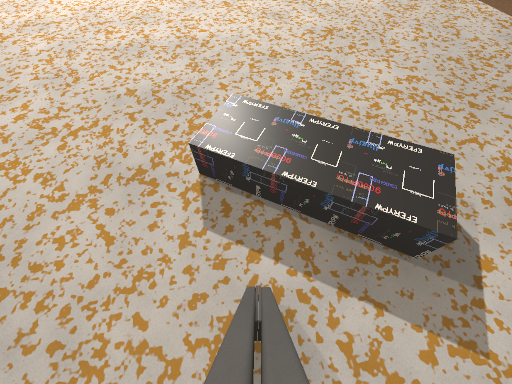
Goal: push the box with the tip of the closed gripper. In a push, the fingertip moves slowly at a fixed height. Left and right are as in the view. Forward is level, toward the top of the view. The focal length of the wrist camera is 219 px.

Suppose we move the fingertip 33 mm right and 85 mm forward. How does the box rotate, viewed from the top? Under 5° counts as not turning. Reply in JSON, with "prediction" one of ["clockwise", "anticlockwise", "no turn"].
{"prediction": "clockwise"}

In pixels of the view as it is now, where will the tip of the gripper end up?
(303, 163)
